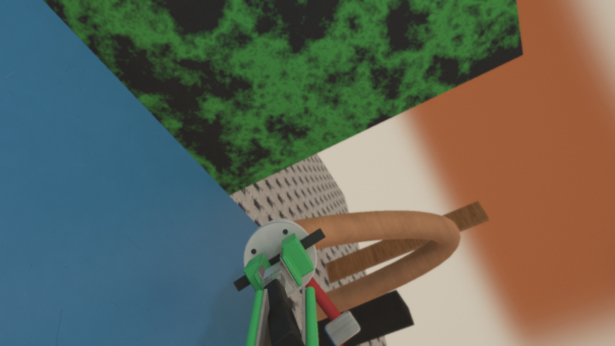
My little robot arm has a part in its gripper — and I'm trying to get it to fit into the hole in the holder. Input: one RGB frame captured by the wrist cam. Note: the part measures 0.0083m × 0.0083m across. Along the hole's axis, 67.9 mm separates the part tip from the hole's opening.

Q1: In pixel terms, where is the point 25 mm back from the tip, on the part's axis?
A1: (277, 303)
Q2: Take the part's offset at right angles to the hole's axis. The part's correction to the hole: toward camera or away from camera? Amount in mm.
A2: Away from camera, 25 mm.
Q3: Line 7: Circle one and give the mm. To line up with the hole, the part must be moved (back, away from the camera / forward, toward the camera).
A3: Back, away from the camera, 25 mm
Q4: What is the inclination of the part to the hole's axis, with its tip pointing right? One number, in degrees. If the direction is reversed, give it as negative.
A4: -5
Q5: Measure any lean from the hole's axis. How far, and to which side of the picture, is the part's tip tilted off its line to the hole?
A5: 5° to the left
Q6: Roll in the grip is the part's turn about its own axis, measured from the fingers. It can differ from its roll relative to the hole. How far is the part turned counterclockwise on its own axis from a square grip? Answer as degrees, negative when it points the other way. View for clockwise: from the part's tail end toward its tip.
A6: 32
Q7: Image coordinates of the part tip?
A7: (274, 289)
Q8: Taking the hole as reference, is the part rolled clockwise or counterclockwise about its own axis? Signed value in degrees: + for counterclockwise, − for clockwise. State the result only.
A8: 4
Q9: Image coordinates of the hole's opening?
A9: (277, 286)
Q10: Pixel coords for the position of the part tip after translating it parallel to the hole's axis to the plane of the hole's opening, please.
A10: (280, 249)
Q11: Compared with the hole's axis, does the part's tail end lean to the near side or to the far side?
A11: near side
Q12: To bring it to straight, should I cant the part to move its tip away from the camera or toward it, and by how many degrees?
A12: Tip toward the camera, 9°
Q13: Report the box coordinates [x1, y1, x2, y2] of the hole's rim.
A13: [268, 278, 286, 295]
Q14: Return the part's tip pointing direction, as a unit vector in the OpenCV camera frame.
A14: [-0.14, 0.06, 0.99]
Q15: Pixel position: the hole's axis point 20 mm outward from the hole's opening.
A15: (275, 299)
